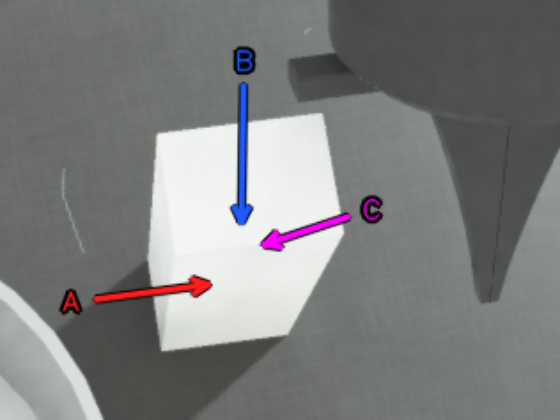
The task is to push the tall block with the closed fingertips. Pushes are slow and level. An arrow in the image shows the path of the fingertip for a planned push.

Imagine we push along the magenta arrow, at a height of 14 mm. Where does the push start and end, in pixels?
From [347, 217] to [264, 244]

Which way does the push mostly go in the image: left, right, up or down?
left

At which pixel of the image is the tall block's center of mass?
[231, 247]

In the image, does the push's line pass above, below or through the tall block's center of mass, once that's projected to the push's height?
Above it

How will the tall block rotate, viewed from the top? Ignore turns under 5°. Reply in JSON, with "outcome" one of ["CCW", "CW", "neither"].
{"outcome": "CCW"}
